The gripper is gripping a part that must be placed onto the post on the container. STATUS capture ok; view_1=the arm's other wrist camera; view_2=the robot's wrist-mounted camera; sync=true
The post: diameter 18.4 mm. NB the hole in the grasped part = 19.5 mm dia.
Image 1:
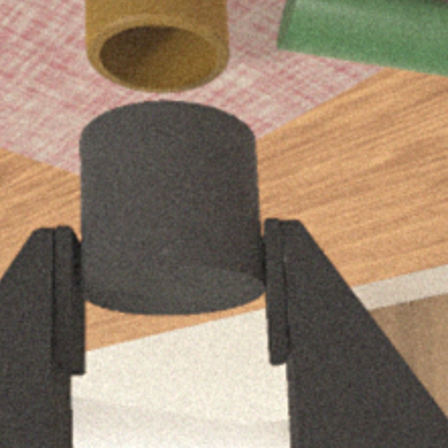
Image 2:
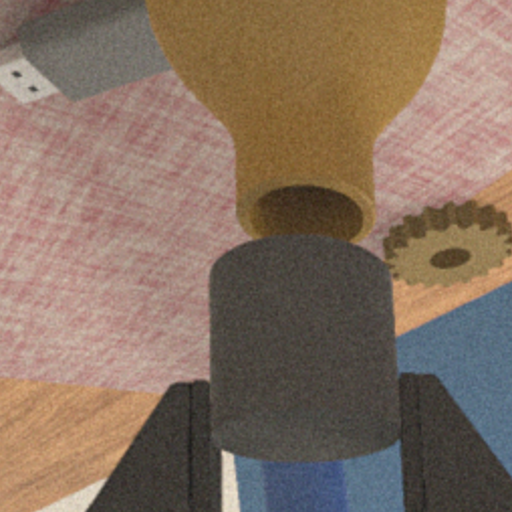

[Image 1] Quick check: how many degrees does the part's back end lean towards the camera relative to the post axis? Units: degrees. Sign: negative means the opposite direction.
+1
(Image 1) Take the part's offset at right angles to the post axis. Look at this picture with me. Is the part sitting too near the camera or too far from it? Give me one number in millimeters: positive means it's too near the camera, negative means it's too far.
-3 mm
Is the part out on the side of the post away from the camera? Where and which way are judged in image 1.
Yes
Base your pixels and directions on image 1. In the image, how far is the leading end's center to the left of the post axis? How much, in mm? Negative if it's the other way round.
-1
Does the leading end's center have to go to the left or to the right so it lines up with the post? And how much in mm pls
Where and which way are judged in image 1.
Left, 1 mm
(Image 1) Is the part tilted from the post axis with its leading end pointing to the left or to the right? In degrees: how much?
0°
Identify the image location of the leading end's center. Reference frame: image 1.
(169, 143)
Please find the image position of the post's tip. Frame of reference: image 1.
(159, 59)
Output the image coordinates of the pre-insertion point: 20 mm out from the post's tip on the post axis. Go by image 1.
(164, 204)
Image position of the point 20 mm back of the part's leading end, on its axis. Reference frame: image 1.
(174, 289)
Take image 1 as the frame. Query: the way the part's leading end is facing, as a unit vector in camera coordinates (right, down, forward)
[-0.07, -0.98, 0.19]
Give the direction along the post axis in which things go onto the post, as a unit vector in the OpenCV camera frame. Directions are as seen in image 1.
[-0.07, -0.98, 0.18]
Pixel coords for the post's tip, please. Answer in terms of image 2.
(307, 220)
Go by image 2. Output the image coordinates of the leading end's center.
(302, 281)
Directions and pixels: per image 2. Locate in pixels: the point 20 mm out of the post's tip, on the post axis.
(312, 361)
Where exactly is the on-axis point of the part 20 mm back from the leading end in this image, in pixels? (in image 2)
(308, 434)
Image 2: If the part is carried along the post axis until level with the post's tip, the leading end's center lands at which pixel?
(299, 207)
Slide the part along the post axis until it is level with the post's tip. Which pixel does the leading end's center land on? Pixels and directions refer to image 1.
(166, 70)
